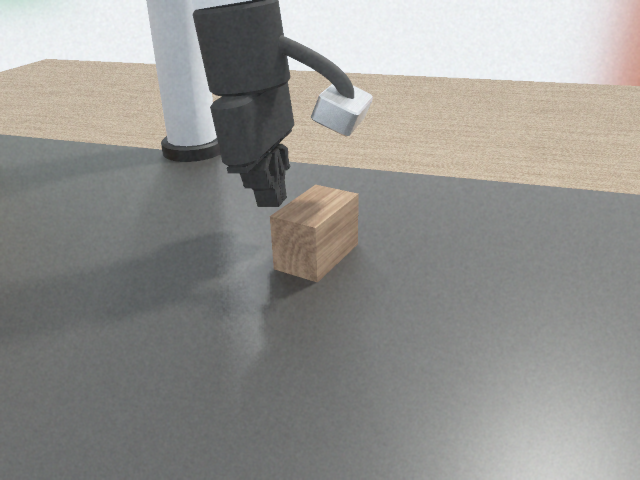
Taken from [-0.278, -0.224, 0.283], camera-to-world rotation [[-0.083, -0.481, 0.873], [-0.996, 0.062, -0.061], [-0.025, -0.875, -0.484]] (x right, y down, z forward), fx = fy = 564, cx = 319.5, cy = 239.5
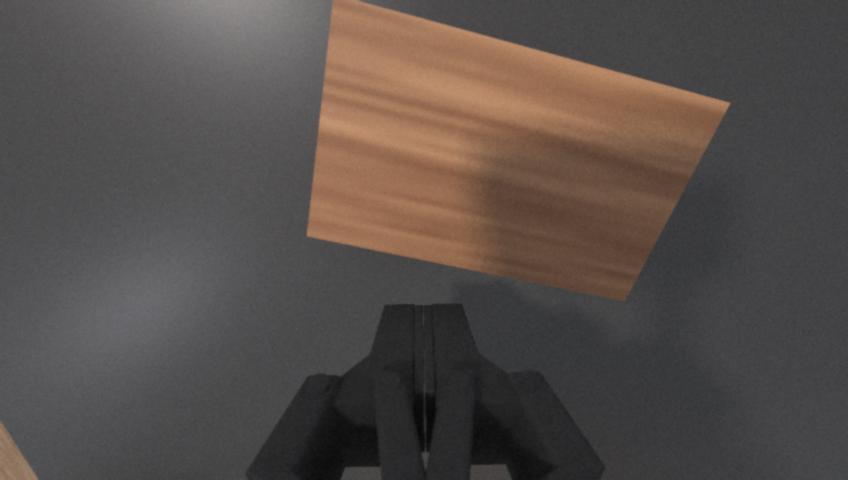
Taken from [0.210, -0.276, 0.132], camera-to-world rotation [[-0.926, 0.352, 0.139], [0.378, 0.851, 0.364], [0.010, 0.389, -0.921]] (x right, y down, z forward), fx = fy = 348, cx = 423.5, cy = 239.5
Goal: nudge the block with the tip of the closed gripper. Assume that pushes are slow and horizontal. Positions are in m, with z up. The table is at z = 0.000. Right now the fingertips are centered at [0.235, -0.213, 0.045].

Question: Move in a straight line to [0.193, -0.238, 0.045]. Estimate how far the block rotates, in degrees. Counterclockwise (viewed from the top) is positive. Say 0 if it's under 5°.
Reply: 14

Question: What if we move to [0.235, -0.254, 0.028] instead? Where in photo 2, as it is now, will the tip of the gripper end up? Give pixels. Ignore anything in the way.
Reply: [373, 199]
